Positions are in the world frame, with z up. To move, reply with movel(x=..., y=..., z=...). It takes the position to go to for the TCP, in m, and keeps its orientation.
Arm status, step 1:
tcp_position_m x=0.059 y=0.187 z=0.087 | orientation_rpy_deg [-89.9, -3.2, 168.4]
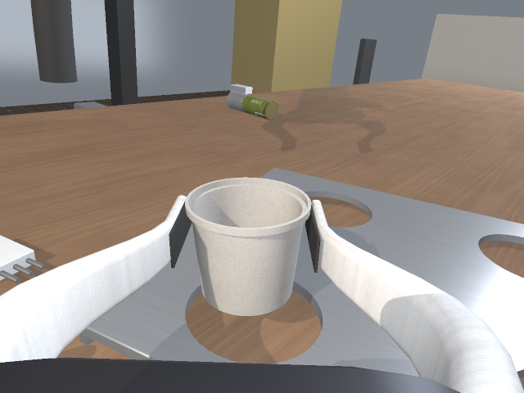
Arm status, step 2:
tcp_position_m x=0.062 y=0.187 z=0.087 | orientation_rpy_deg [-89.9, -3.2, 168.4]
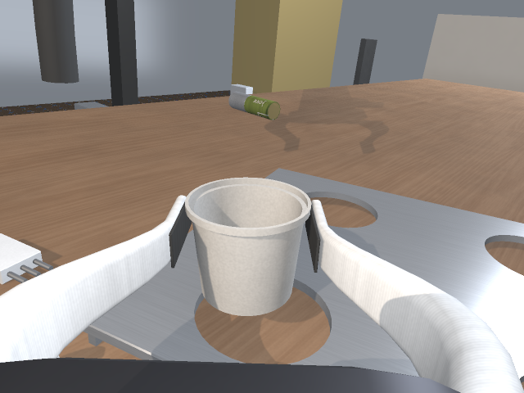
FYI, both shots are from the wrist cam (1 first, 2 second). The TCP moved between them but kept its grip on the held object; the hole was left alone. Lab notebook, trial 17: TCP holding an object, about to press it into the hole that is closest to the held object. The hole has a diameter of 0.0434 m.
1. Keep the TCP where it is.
movel(x=0.062, y=0.187, z=0.087)

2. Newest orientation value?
[-89.9, -3.2, 168.4]

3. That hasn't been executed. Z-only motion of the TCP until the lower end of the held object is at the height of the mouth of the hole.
movel(x=0.062, y=0.187, z=0.082)

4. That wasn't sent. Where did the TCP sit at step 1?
x=0.059 y=0.187 z=0.087
